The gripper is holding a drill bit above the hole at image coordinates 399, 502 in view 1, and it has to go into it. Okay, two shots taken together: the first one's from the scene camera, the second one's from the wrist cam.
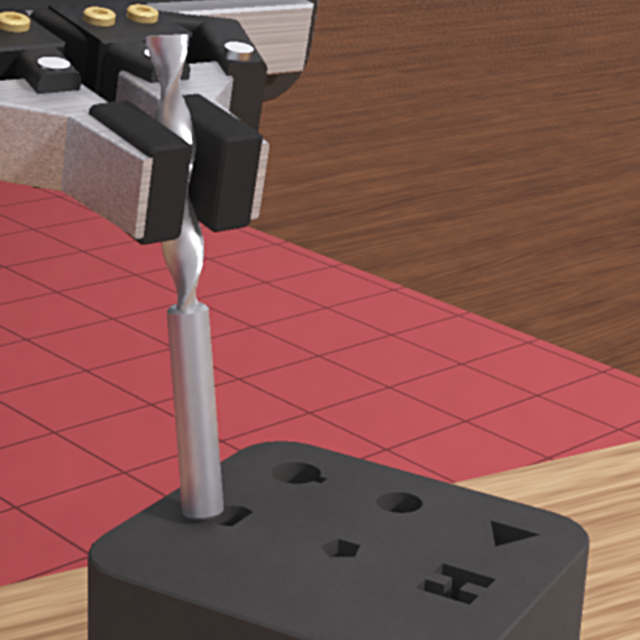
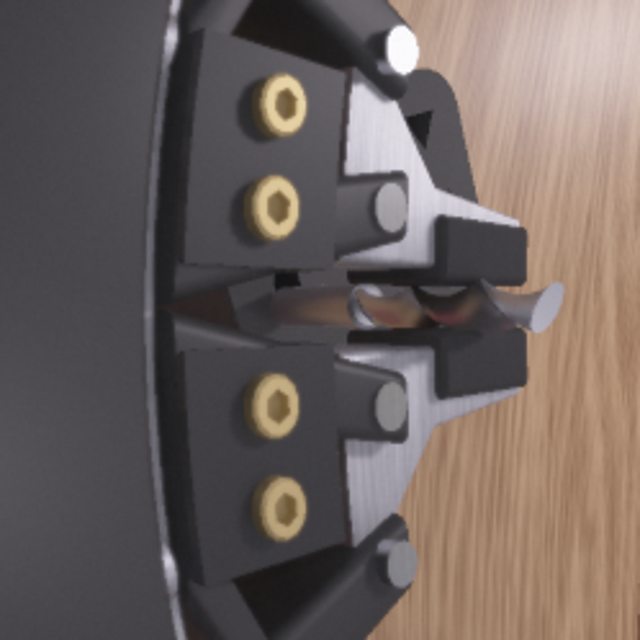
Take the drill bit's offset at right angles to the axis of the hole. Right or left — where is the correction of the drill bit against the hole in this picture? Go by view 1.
Right

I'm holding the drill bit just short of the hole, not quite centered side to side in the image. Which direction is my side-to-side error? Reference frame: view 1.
Leftward.

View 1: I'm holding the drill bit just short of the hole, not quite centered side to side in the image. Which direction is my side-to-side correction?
Rightward.

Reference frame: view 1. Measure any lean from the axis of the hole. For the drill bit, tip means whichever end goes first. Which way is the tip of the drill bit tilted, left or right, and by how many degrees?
Right, 6 degrees

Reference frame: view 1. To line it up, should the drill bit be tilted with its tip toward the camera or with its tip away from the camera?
Tilt it 8° with its tip away from the camera.

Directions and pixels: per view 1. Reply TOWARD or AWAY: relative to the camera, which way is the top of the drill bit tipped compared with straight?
AWAY

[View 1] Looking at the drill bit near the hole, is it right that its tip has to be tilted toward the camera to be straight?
No

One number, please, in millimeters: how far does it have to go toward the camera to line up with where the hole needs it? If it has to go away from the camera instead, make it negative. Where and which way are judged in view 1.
-7.7 mm
